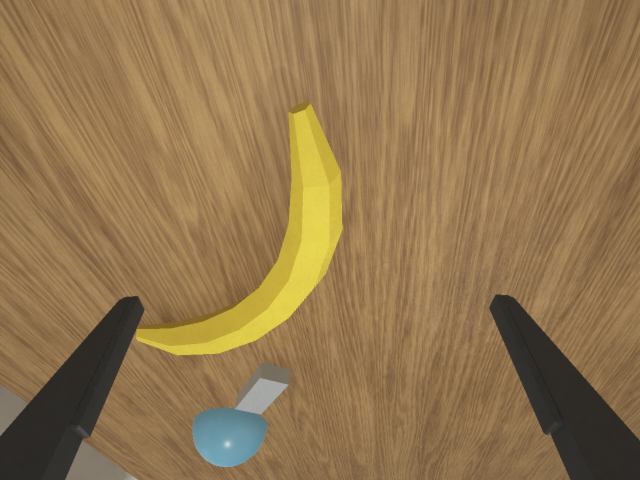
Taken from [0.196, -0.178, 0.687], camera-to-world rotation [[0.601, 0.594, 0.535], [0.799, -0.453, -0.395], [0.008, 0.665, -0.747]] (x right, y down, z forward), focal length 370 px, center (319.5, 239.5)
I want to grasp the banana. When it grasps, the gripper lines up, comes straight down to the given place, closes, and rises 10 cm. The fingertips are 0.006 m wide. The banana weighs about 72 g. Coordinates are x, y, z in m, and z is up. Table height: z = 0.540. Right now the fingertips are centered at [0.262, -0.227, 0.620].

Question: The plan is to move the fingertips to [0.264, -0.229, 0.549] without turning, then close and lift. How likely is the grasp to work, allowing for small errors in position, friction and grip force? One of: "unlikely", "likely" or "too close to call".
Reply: too close to call
